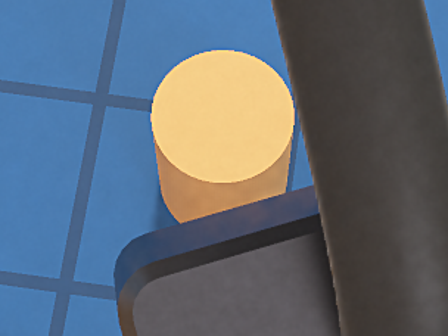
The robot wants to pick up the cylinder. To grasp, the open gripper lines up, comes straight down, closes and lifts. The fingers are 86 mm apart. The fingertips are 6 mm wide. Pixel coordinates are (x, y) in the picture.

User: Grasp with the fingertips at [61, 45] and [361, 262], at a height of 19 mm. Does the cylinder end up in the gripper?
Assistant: Yes
